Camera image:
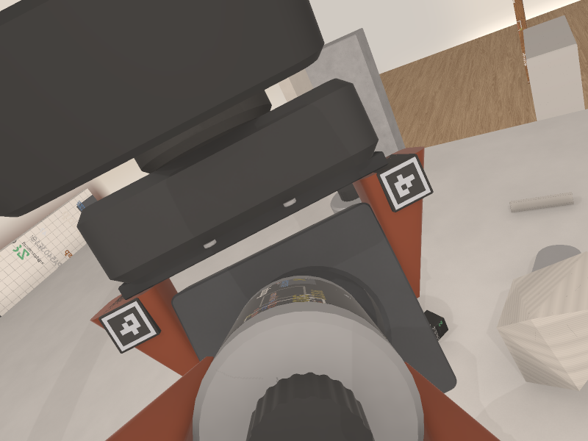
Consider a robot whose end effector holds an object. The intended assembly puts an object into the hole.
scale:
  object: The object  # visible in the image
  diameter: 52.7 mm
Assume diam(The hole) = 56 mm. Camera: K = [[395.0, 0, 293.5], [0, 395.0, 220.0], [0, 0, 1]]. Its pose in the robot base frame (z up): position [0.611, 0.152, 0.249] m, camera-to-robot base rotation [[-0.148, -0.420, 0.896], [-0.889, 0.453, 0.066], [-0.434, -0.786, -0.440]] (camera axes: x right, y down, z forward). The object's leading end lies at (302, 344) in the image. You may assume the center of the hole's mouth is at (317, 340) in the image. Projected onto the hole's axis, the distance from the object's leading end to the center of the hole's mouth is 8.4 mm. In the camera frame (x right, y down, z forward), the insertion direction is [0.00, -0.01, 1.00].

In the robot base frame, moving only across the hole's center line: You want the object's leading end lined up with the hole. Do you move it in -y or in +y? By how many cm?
-y, 0.5 cm

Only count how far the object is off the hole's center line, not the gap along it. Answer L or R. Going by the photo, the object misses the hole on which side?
L

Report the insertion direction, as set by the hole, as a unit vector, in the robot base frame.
[0.90, 0.06, -0.44]

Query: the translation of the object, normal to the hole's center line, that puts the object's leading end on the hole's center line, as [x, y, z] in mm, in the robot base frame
[-1.4, -4.7, -3.6]

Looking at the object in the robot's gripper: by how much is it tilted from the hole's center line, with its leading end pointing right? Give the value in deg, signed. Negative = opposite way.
0

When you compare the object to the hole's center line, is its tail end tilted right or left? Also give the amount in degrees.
0°

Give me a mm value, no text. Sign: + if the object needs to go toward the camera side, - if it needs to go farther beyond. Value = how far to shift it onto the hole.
-2

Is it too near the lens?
Yes
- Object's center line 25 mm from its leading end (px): (304, 368)
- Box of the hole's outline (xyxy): [247, 271, 386, 409]
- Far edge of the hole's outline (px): (325, 409)
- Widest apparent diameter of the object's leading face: 128 px
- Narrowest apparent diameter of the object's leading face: 127 px
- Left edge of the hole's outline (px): (248, 348)
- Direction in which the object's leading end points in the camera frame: [0.00, 0.00, 1.00]
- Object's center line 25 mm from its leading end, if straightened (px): (304, 369)
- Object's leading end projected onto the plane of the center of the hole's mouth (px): (302, 337)
